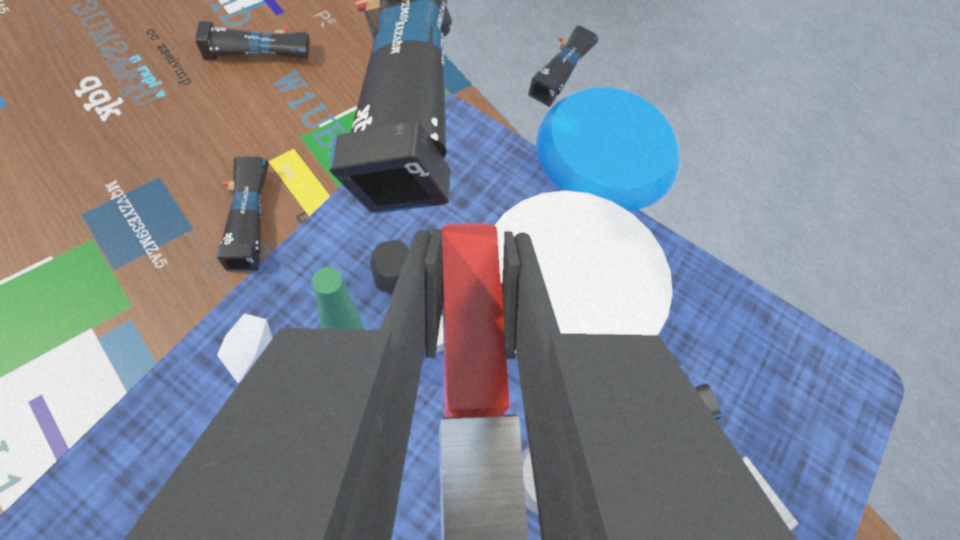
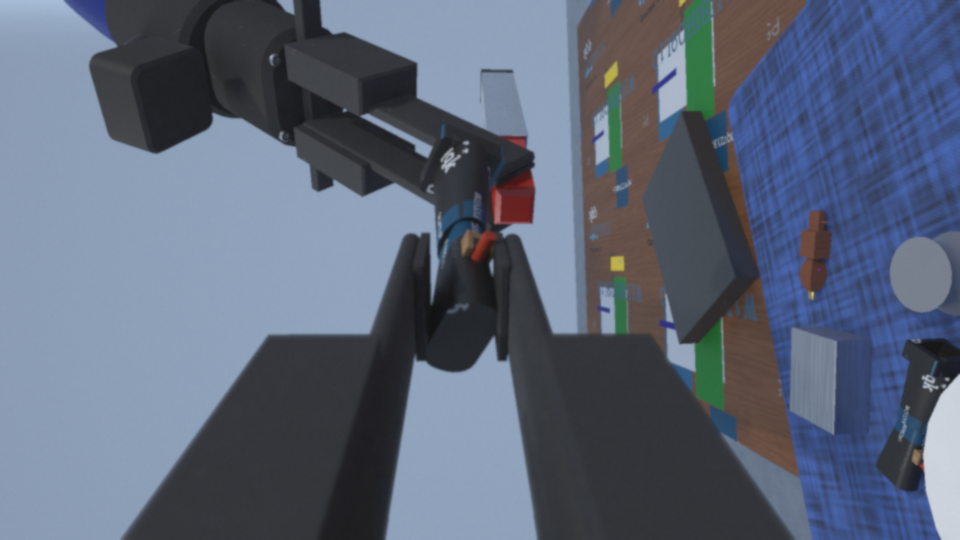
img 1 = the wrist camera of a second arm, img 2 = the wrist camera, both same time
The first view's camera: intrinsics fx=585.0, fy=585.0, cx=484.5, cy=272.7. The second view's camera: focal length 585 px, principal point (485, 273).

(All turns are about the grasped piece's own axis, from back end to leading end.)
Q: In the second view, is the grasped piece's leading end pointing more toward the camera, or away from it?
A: away

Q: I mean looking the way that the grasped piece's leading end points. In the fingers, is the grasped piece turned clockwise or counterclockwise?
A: clockwise
